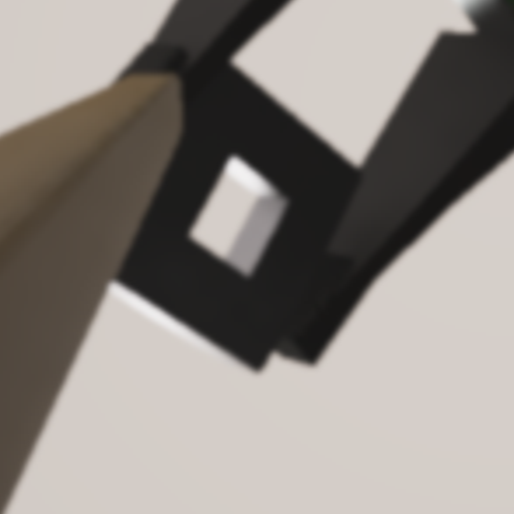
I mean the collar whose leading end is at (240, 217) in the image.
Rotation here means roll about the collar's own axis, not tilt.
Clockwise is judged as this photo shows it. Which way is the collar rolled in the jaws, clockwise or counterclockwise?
counterclockwise
